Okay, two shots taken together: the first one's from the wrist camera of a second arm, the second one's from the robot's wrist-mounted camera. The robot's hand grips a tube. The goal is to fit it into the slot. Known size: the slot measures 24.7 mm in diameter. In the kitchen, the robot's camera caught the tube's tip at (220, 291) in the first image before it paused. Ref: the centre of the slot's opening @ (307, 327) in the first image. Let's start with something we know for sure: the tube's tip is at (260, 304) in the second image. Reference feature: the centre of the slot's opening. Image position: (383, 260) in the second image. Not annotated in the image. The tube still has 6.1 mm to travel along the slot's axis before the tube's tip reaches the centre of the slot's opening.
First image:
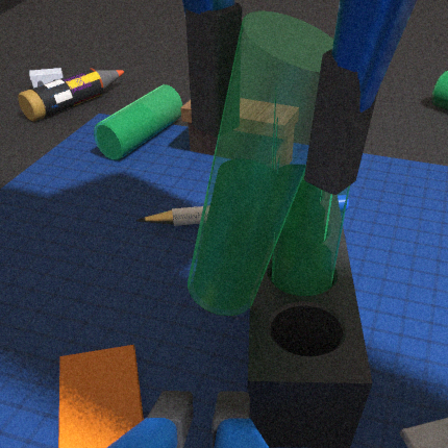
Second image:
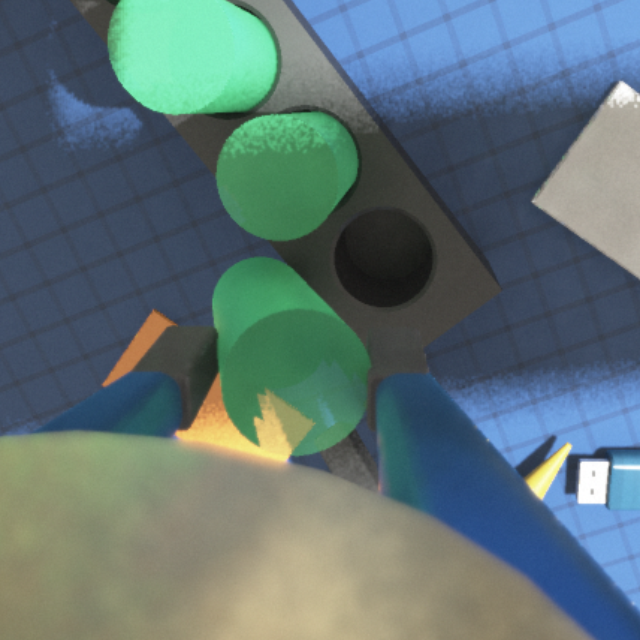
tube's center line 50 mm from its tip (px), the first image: (262, 153)
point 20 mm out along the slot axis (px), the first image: (314, 279)
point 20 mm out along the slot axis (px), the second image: (379, 277)
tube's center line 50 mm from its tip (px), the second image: (281, 348)
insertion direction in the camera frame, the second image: [0.05, -0.30, 0.95]
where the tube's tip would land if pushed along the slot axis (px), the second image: (265, 298)
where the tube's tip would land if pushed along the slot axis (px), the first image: (221, 304)
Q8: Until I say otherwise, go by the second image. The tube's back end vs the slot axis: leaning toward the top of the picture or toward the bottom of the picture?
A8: up
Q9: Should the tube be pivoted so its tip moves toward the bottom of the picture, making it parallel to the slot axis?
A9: no
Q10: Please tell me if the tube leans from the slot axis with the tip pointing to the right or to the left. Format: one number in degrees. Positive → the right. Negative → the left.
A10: -16
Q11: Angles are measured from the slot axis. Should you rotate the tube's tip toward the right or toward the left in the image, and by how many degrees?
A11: Toward the right, 16°
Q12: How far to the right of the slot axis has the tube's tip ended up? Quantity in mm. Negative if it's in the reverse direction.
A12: -30
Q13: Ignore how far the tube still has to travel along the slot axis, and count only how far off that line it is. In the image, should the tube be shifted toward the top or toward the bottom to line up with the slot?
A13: Toward the top
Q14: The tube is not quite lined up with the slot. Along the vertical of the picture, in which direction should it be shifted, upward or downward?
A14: Upward
